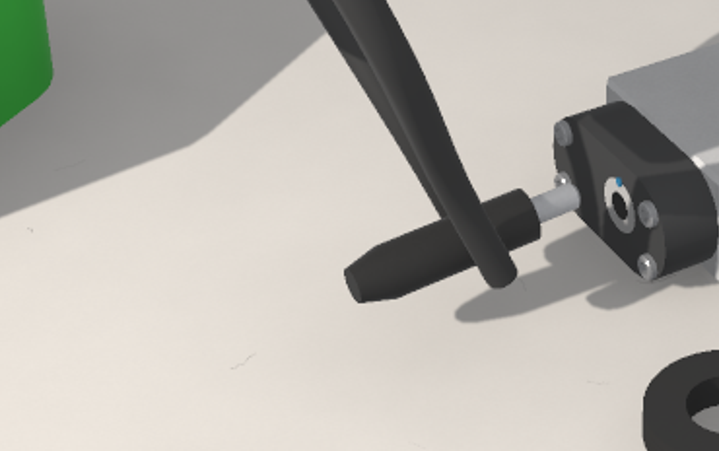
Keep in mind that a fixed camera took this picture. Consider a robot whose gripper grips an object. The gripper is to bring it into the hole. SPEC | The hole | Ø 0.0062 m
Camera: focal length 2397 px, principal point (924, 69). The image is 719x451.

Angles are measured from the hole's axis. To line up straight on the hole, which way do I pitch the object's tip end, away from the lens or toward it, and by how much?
Away from the lens, 4°

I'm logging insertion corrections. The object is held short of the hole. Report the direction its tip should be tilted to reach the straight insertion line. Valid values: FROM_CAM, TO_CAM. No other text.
FROM_CAM

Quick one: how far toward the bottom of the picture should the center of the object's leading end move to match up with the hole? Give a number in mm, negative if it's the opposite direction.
5.0

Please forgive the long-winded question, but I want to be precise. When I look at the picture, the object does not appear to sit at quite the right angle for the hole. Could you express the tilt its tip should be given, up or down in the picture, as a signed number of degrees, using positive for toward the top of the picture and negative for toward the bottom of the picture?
-3°

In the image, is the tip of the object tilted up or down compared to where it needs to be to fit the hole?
up

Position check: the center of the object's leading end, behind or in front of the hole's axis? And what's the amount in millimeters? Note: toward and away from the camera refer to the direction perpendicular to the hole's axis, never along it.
in front, 3.9 mm

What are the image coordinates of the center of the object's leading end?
(576, 194)

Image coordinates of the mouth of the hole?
(619, 205)

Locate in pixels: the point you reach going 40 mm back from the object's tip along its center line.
(394, 268)

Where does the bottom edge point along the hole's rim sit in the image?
(624, 219)

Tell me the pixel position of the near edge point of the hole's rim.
(625, 203)

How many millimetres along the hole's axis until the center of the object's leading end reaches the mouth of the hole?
10.1 mm

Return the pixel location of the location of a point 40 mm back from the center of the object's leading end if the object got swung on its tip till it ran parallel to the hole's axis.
(394, 256)

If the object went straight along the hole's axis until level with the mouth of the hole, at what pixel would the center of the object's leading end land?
(619, 179)
